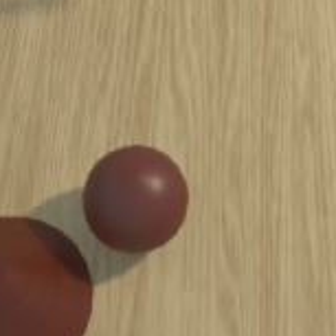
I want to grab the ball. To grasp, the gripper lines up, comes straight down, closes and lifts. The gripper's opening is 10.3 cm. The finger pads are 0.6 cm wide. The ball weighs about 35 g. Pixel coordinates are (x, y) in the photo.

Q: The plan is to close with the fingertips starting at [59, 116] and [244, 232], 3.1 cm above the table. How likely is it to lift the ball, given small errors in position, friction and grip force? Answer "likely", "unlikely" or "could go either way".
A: could go either way
